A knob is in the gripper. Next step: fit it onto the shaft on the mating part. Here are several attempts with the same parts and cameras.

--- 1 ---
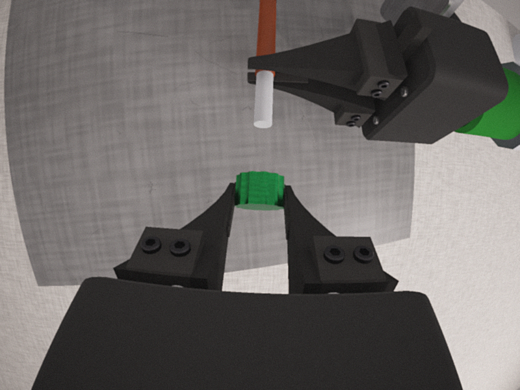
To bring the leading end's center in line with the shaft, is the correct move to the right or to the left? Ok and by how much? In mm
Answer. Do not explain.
0 mm
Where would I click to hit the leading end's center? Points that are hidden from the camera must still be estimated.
(260, 177)
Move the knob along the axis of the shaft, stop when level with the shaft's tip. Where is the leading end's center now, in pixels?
(262, 124)
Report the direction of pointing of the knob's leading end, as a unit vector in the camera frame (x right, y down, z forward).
[0.05, -0.98, 0.19]

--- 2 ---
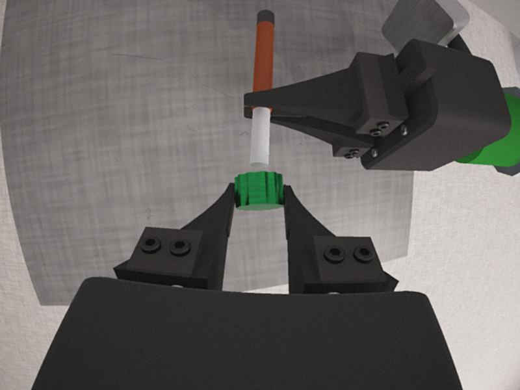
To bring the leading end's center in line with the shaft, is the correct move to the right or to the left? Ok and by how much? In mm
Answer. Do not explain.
0 mm
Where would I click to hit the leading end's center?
(258, 177)
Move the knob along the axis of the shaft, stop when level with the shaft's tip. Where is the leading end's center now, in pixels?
(259, 162)
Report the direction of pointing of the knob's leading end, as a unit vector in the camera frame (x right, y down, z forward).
[-0.05, -0.98, 0.18]

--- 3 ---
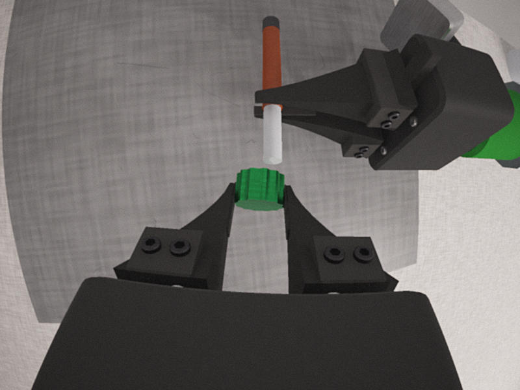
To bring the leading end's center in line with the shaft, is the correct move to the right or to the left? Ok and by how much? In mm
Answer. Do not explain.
5 mm right
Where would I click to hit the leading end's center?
(260, 176)
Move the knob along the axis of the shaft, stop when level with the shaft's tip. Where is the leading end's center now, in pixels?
(261, 160)
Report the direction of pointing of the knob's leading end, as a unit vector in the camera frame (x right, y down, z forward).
[0.07, -0.96, 0.28]
